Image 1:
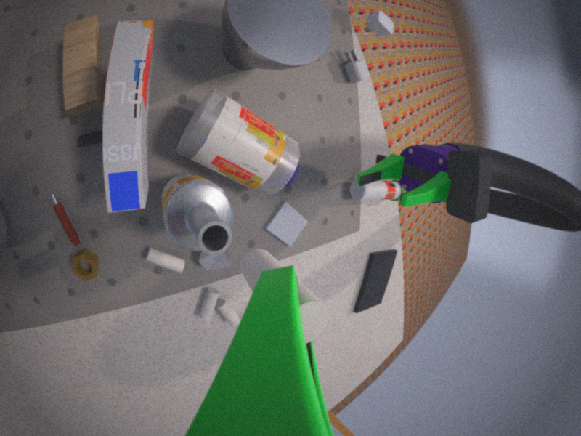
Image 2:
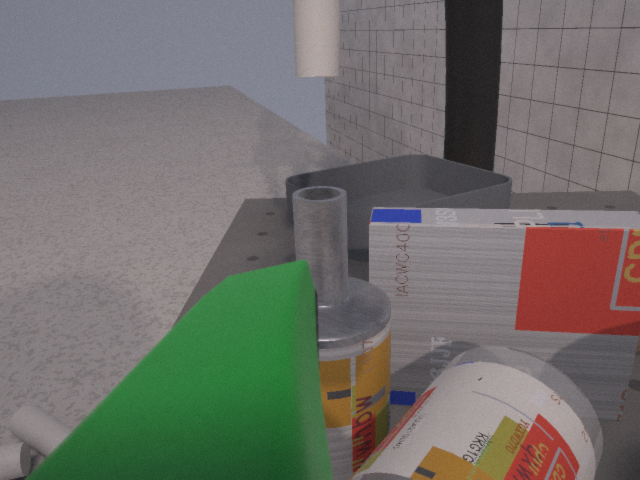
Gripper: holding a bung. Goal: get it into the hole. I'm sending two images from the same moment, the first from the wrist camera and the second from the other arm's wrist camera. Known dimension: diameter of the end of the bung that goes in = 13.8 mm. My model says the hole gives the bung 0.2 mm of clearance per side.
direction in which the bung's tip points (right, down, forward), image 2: [0.01, 0.96, 0.28]
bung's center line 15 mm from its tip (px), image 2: (316,23)
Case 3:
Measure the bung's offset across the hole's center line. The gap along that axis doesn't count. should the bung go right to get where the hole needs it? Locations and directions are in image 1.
no
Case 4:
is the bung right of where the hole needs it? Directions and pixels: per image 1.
yes
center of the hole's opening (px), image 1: (215,238)
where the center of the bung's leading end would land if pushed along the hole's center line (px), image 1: (226,233)
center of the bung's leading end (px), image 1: (256,264)
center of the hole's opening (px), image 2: (319,193)
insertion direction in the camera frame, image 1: [-0.52, -0.24, 0.82]
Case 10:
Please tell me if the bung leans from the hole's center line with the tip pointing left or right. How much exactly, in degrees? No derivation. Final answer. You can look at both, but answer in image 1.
right, 5 deg
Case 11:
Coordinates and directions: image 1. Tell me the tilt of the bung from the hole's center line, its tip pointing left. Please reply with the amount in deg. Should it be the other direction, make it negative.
-5
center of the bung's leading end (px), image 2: (317,76)
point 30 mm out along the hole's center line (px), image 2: (316,102)
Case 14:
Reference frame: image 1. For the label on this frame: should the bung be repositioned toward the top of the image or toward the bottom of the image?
Bottom
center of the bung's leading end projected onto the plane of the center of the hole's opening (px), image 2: (321,199)
